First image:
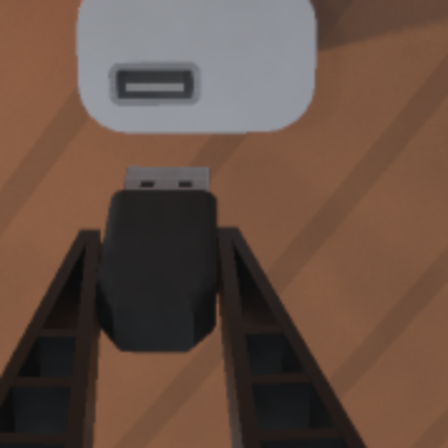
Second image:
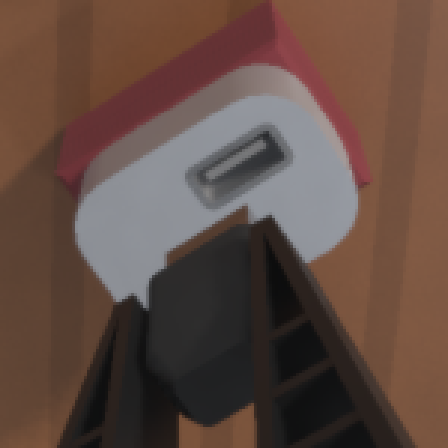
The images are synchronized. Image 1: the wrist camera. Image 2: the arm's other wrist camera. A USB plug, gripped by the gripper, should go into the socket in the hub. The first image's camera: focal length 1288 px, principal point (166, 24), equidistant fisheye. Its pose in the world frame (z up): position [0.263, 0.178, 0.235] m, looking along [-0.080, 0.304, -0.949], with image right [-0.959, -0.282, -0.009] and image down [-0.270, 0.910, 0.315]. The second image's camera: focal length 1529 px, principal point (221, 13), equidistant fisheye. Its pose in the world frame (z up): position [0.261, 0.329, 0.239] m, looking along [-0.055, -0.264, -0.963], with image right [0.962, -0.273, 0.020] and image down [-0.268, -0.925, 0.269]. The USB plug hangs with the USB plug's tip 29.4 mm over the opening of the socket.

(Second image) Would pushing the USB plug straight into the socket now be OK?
No. Swing the USB plug's back end 3° away from the viewer, pivoting on its tip. Move the USB plug 4 mm to the right and 2 mm away from the viewer. Then guide it straight in.
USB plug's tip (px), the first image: (168, 179)
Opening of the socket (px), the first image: (154, 84)
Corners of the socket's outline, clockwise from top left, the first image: (115, 69), (193, 69), (193, 98), (116, 99)
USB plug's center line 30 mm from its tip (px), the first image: (157, 290)
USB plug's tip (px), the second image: (215, 242)
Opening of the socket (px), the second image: (239, 167)
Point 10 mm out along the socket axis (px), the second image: (241, 194)
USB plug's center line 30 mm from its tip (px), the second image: (223, 347)
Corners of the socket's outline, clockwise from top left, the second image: (191, 175), (267, 129), (286, 158), (211, 203)
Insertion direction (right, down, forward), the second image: [-0.02, -0.27, 0.96]
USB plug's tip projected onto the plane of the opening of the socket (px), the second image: (211, 157)
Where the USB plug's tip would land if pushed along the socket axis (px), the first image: (169, 103)
